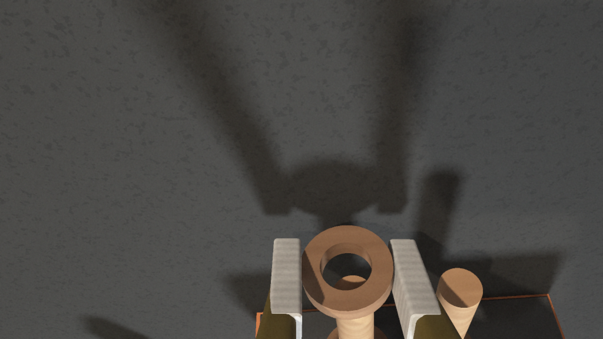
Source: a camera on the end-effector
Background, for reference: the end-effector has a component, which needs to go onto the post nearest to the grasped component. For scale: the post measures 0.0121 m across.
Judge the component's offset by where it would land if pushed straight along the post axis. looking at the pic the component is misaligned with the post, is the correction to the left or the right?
to the right
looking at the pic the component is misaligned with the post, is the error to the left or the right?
to the left
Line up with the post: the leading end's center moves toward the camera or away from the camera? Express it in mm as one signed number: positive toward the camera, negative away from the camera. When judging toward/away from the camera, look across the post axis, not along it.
6
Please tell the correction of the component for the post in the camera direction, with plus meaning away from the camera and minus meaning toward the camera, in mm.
-6 mm
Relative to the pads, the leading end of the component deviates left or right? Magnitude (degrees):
Right, 10 degrees
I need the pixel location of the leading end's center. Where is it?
(347, 275)
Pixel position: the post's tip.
(352, 294)
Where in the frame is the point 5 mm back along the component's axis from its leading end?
(346, 268)
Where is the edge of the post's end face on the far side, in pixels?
(351, 275)
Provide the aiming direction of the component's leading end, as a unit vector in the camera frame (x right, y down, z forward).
[0.15, 0.61, 0.78]
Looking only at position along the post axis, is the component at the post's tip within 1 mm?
Yes
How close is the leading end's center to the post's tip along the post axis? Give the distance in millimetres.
1 mm
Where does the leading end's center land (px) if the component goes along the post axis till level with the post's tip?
(347, 276)
